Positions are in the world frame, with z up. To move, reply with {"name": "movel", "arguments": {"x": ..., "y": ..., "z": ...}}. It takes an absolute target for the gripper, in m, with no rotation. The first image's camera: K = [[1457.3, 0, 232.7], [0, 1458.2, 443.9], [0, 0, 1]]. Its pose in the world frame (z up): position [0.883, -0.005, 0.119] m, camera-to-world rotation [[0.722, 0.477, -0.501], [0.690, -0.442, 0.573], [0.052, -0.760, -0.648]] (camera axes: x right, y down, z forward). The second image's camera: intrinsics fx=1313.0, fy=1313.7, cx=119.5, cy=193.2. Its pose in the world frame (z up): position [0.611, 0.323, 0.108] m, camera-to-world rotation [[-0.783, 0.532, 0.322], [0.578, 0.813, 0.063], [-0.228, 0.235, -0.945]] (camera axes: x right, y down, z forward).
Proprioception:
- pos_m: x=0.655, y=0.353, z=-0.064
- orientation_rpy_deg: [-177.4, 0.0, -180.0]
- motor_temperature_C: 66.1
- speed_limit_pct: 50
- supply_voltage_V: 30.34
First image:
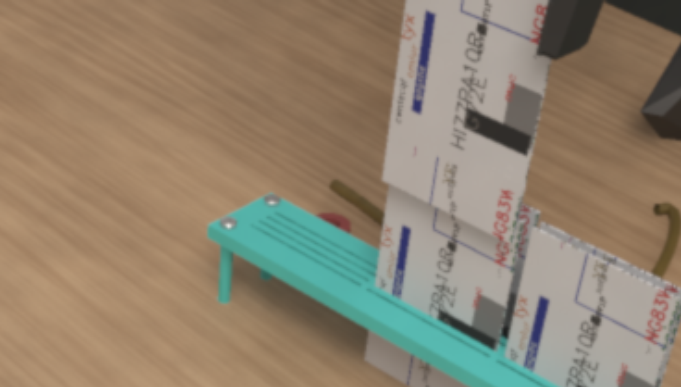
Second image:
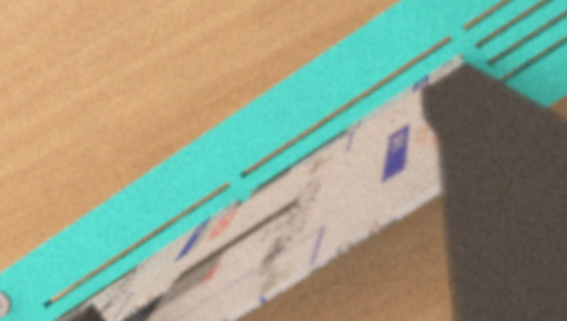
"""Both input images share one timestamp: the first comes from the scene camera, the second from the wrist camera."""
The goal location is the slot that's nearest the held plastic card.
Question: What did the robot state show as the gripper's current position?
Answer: x=0.655, y=0.353, z=-0.064

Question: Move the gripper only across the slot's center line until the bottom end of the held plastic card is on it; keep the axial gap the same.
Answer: {"name": "movel", "arguments": {"x": 0.655, "y": 0.353, "z": -0.064}}

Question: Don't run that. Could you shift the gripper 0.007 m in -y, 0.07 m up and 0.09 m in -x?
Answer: {"name": "movel", "arguments": {"x": 0.565, "y": 0.346, "z": 0.006}}

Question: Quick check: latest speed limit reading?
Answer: 50%
